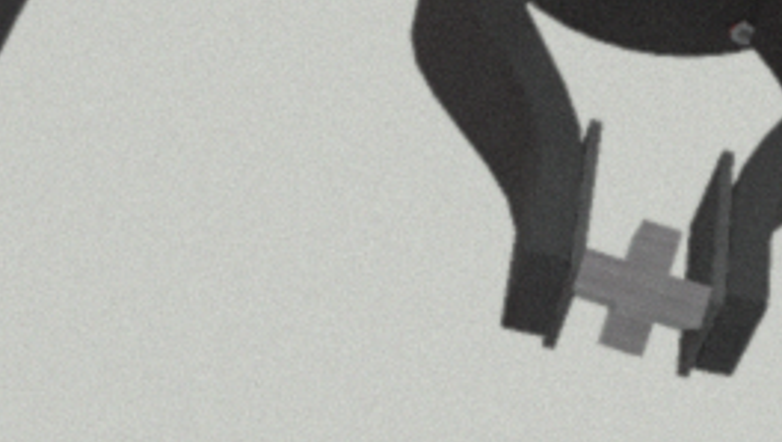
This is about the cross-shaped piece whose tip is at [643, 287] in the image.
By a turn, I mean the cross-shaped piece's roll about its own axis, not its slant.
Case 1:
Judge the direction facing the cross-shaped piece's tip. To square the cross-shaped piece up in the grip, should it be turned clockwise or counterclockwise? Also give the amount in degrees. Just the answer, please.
counterclockwise, 6°
